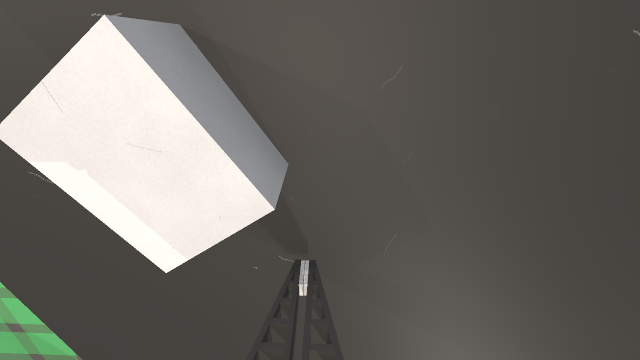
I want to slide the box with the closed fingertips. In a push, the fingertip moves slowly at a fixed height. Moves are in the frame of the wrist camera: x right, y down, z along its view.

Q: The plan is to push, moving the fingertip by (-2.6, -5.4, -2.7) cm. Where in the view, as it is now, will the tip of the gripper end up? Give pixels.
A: (243, 161)

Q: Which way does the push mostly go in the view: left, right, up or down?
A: up

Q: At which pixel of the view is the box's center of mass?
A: (172, 151)

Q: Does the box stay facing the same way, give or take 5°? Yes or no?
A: No

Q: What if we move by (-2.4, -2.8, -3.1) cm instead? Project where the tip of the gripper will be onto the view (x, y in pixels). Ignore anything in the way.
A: (244, 222)

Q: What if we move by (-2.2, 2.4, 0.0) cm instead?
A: (264, 310)

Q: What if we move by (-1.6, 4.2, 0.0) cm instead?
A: (276, 343)

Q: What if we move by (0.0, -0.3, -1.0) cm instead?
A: (304, 266)
